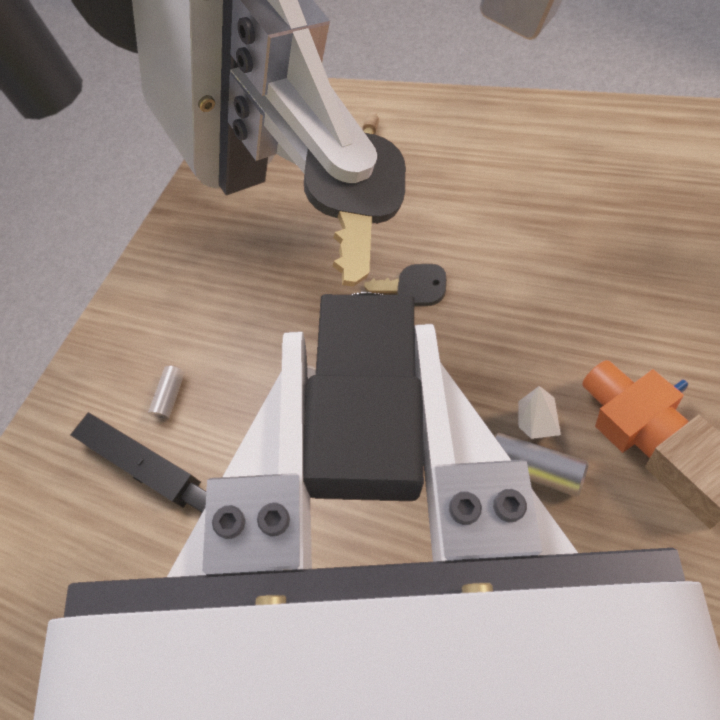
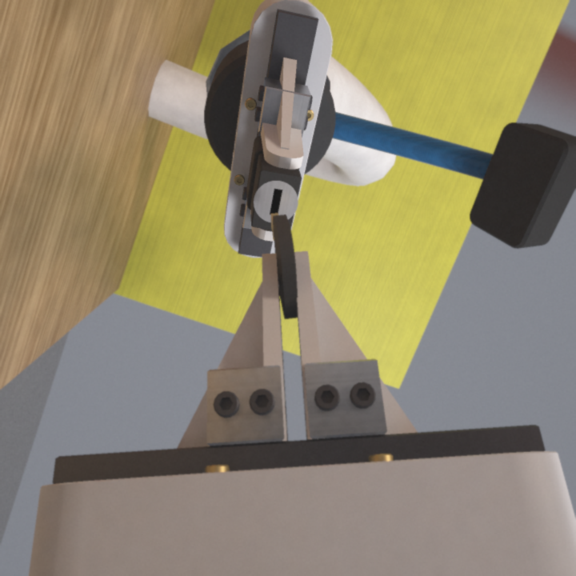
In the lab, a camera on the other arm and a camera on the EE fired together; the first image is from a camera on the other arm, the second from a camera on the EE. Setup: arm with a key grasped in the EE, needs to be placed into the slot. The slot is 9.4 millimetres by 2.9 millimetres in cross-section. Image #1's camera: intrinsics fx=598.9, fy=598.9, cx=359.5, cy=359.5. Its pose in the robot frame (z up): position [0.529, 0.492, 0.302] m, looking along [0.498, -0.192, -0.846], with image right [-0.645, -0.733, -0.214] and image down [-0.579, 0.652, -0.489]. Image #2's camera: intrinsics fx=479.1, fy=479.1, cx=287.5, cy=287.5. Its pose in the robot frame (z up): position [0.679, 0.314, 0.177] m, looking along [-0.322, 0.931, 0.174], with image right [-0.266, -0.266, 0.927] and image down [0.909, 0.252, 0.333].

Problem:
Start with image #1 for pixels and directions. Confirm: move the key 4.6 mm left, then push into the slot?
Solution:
No. That move goes the wrong way. Swing the key's rear end 2.3 deg farther from the camera, pivoting on its tip. Roll it 14.2 deg clockwise, as seen from its rear end. Shift the key 4.6 mm right. Then slide it straight in.
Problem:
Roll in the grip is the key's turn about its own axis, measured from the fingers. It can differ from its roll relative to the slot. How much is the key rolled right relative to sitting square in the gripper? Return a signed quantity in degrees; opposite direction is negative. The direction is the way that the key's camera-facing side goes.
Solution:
0.0
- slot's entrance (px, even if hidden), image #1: [367, 309]
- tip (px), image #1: [348, 283]
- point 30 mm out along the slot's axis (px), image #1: [371, 204]
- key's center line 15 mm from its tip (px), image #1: [352, 229]
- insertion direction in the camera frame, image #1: [-0.03, 0.91, -0.42]
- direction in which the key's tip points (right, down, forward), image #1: [-0.05, 0.92, -0.38]
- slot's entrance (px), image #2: [275, 202]
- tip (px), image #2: [274, 223]
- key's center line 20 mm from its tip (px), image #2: [280, 248]
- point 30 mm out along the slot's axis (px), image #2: [281, 239]
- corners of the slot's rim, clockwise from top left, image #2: [274, 188], [282, 189], [277, 215], [269, 214]
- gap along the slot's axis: 6.9 mm
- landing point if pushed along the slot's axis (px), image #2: [273, 215]
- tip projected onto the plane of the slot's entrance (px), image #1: [347, 309]
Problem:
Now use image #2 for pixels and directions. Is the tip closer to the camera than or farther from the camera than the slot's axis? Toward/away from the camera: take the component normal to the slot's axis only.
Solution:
farther
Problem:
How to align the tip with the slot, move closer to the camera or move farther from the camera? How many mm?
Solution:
4.4 mm closer
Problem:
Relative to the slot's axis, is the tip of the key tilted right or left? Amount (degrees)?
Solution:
2.4 deg left
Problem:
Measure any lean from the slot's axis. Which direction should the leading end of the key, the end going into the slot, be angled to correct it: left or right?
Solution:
right
